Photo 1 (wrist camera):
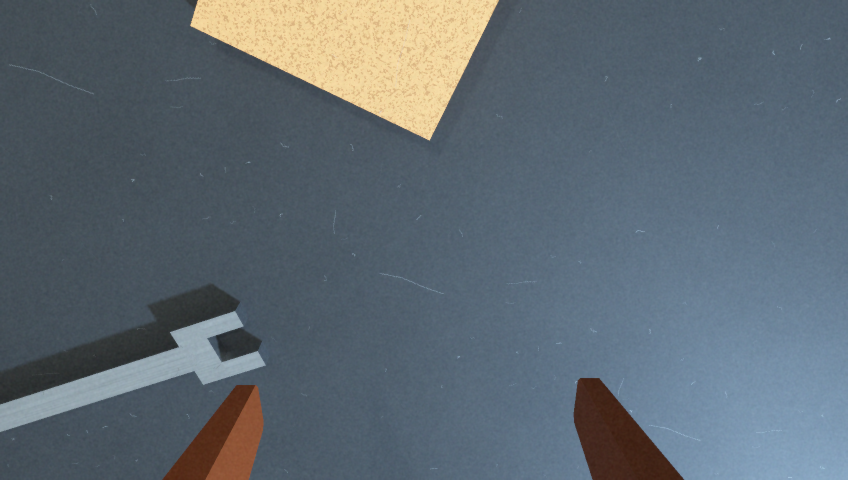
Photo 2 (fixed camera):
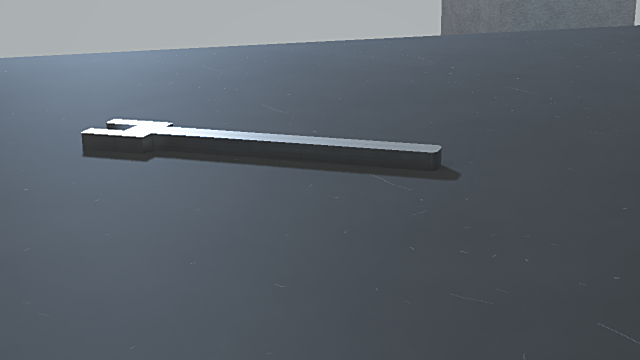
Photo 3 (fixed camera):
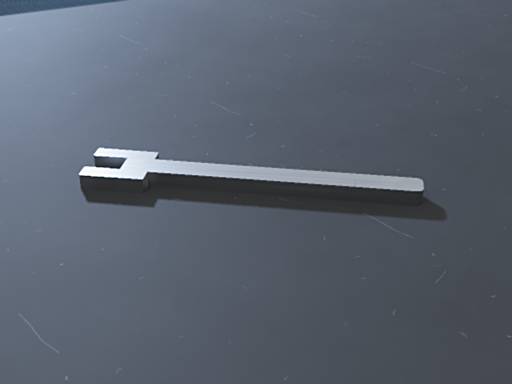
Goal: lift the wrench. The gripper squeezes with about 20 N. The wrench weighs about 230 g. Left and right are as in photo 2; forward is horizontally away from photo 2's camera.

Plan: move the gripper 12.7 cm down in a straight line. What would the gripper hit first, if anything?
The table
